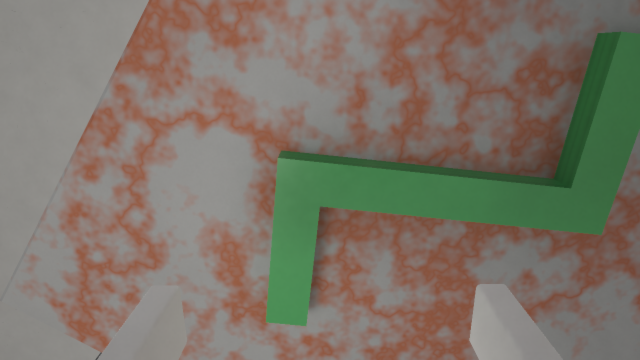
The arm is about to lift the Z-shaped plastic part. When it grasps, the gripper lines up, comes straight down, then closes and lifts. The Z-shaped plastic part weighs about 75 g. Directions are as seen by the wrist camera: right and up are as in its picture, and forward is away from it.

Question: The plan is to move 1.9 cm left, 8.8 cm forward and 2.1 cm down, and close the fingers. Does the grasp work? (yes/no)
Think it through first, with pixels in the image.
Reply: Open fingertips: (206, 295) and (368, 295)
Their height above the table: 0.6 cm
Way in: clear.
The fingers overlap it by 0.8 cm from their tips.
Width at the pads: 2.2 cm
Once gripped, the pads press on it head-on.
Weight: about 75 g
Center of mass: (439, 192), 9.2 cm horizontally from the middle of where it's gripped
The pads can hold that.
Answer: yes
